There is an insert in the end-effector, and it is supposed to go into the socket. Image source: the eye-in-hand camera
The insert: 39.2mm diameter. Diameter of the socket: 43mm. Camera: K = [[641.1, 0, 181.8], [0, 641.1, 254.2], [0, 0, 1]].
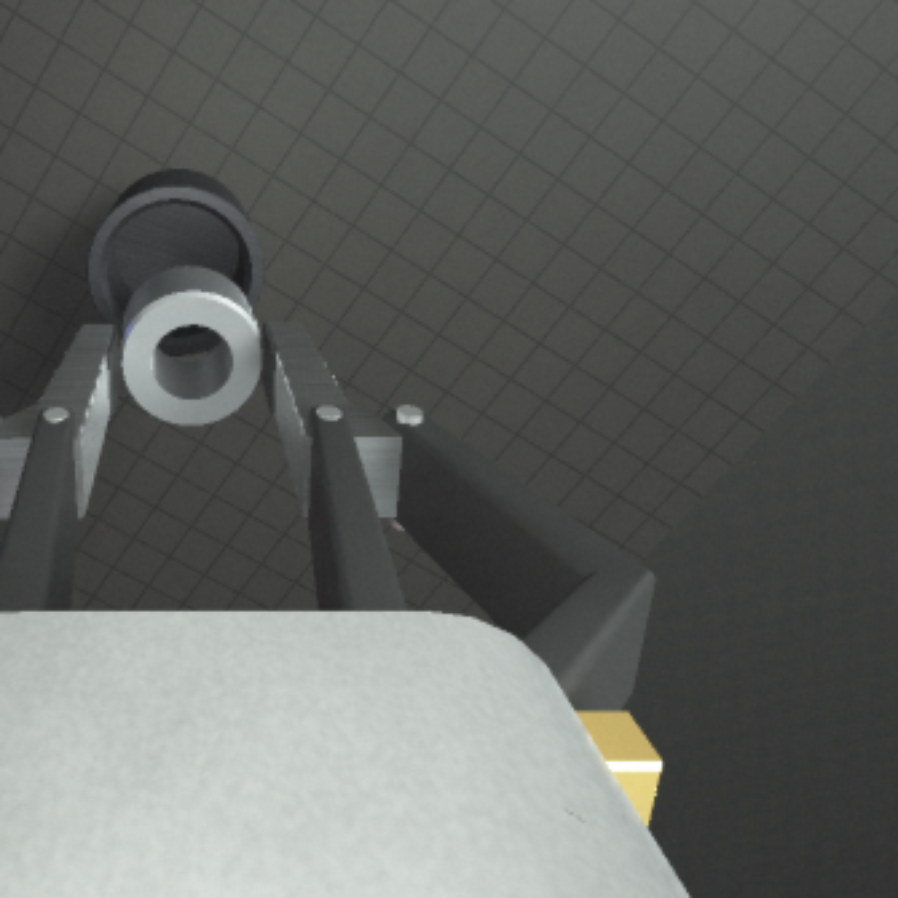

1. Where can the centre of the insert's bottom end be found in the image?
(188, 328)
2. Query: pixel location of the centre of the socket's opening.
(175, 274)
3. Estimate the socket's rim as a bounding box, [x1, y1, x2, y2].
[106, 205, 245, 339]
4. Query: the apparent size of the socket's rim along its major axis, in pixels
139 px
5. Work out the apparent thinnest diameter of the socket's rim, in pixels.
133 px
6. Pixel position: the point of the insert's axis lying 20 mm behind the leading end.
(191, 356)
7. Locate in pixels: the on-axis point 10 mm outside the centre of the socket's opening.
(174, 283)
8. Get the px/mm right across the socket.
3.3
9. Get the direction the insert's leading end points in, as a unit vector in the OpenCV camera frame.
[-0.04, -0.26, 0.96]
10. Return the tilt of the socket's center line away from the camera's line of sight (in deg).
16.4°
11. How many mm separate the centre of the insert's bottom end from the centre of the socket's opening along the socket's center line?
Can't tell exactly at this size: roughly 4 to 24 mm. A closer look would help.
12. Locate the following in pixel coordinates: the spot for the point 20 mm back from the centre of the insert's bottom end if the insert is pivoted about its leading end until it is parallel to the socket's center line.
(188, 355)
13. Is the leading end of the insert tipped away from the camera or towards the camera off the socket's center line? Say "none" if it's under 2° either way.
none
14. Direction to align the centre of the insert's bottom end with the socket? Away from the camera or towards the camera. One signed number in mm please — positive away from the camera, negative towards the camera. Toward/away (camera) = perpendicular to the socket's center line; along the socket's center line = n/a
-14.5
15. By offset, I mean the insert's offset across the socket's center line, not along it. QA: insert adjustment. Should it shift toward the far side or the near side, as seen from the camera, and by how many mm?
Near side, 14.5 mm
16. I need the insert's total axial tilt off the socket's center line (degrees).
2.8°
